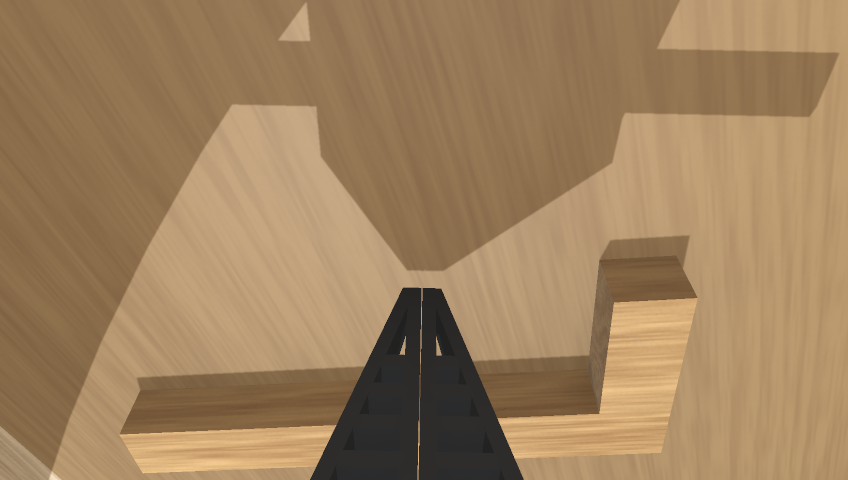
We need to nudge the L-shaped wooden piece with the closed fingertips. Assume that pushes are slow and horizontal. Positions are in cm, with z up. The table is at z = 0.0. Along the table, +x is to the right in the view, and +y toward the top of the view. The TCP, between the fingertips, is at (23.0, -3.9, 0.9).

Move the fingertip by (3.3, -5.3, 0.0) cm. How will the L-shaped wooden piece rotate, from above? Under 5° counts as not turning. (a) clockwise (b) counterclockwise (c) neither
a

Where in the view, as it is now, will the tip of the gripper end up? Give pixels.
(541, 441)

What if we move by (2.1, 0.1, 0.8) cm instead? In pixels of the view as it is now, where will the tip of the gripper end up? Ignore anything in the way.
(520, 319)
